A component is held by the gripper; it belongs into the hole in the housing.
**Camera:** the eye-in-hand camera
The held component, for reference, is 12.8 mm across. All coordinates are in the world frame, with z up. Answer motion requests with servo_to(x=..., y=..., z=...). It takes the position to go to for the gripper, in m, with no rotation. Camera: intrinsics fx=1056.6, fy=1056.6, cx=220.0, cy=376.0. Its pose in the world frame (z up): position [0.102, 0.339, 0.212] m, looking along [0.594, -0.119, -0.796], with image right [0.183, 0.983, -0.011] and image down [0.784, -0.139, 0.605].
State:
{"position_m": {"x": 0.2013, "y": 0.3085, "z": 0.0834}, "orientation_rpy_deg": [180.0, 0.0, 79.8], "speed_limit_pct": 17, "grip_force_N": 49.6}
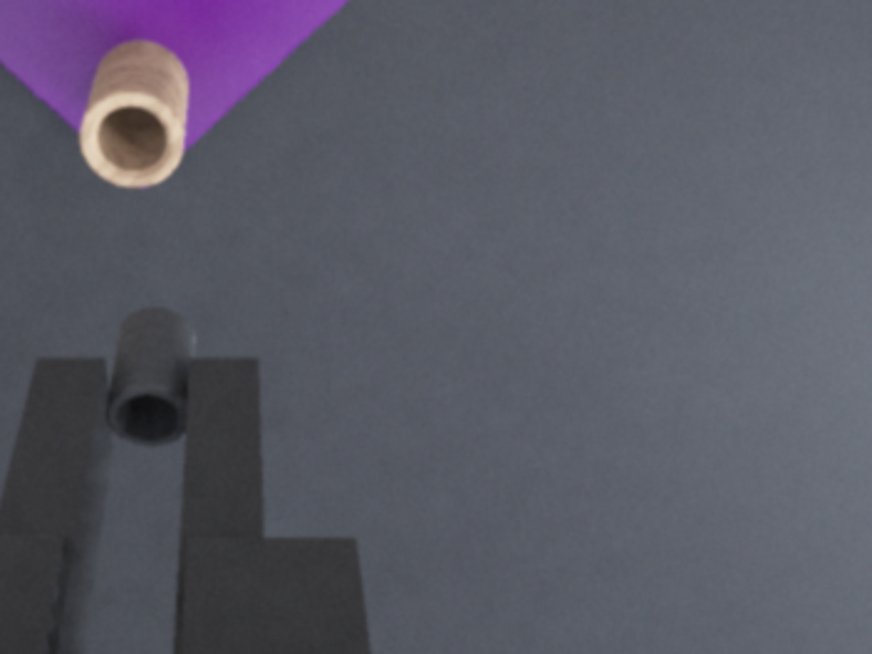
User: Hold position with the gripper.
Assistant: servo_to(x=0.2013, y=0.3085, z=0.0834)
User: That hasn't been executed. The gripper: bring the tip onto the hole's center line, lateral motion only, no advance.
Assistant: servo_to(x=0.1837, y=0.3053, z=0.0834)
